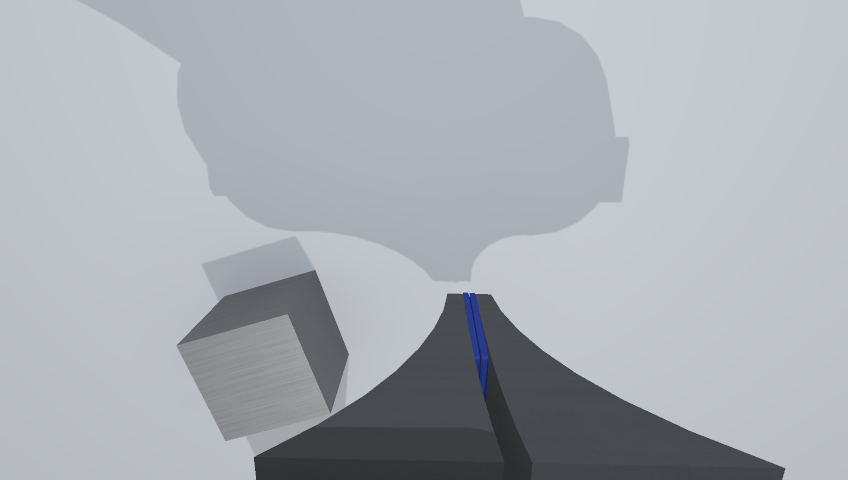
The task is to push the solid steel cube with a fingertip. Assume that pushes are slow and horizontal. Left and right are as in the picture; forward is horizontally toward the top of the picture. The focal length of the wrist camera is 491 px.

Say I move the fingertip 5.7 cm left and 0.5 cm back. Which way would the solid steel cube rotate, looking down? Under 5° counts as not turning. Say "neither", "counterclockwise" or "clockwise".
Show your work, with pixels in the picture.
The push goes from (467, 316) to (239, 333).
In the picture, it goes mostly left.
The center of mass is at (273, 350). Projected to the push's height, it's at (265, 362).
The push's line passes above the center of mass.
Pushing left, above the center of mass, turns it counterclockwise.
Answer: counterclockwise
